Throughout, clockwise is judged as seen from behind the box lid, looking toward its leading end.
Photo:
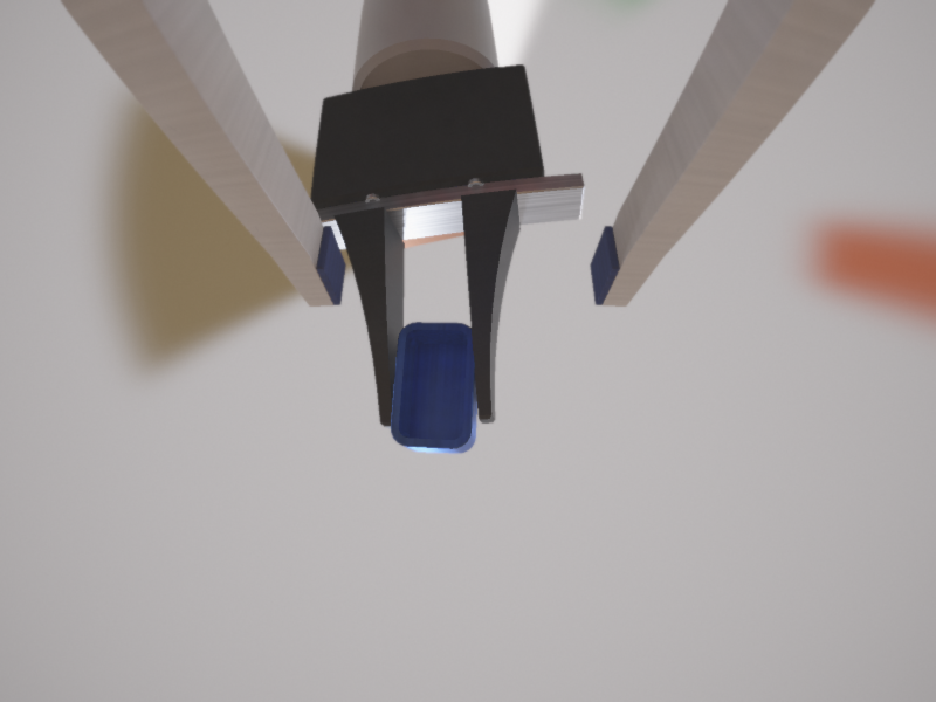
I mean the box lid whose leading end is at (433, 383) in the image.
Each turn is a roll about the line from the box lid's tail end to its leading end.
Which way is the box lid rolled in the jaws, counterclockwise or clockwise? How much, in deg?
counterclockwise, 6 deg

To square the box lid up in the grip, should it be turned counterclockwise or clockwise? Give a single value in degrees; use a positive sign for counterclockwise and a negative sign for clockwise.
-6
